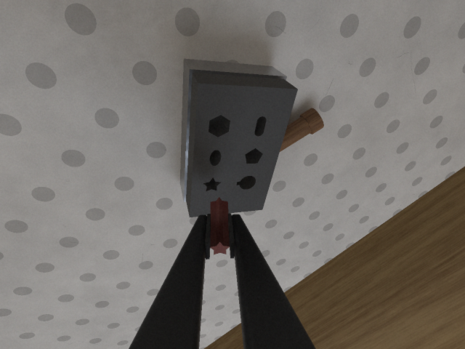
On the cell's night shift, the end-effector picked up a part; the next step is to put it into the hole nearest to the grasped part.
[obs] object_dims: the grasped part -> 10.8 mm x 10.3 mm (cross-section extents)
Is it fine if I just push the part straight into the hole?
Not yet. Tilt the part's rear end 12° right and 5° away from the camera, pivoting on its tip. Turn it 7° clockwise, as seen from its rear end. Move the part 0.6 mm toward the camera. Then push it straight in.
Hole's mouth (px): [212, 185]
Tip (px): [219, 203]
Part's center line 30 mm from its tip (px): [219, 242]
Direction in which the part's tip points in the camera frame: [-0.05, -0.59, 0.80]
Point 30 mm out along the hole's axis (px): [223, 217]
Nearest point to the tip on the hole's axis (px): [218, 203]
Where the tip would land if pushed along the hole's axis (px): [212, 185]
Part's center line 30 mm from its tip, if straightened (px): [232, 241]
